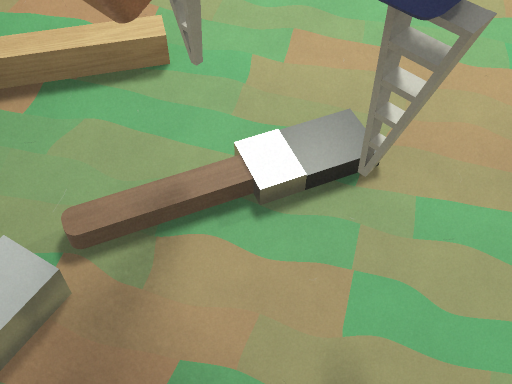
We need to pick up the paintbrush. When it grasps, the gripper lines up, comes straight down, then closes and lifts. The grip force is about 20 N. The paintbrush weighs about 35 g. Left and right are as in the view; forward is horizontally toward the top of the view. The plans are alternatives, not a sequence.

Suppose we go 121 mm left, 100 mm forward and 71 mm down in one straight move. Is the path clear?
No

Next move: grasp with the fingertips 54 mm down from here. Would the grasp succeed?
Yes

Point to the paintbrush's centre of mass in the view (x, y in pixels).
(245, 173)

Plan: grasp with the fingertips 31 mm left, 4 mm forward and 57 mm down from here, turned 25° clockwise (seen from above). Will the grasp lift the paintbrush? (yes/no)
yes

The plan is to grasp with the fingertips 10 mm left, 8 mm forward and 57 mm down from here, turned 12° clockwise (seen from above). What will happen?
It's held firmly, and lifts cleanly.
